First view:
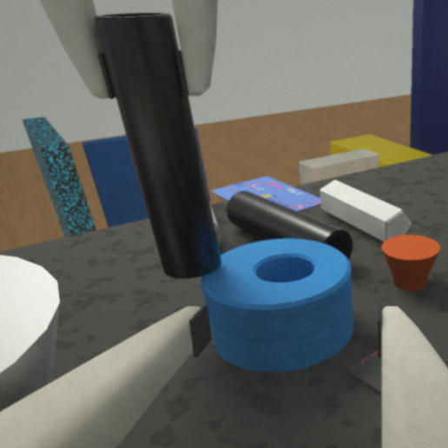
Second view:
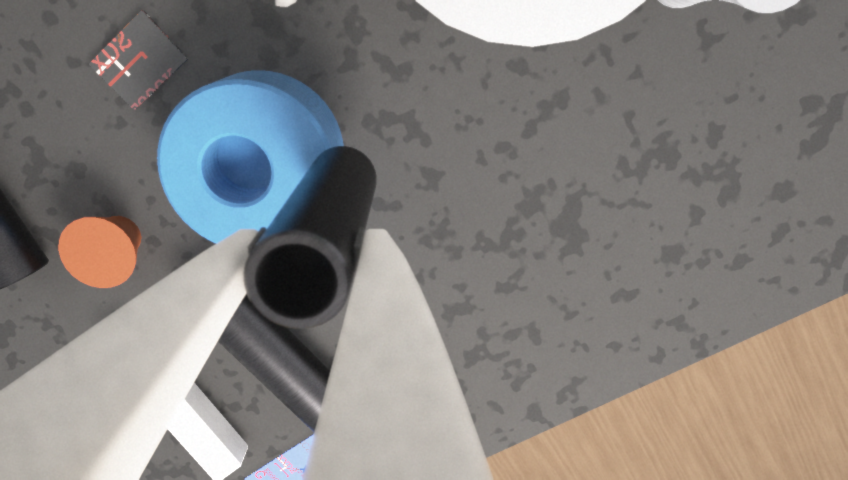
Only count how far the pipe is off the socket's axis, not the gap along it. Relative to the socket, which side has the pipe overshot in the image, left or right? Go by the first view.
Left
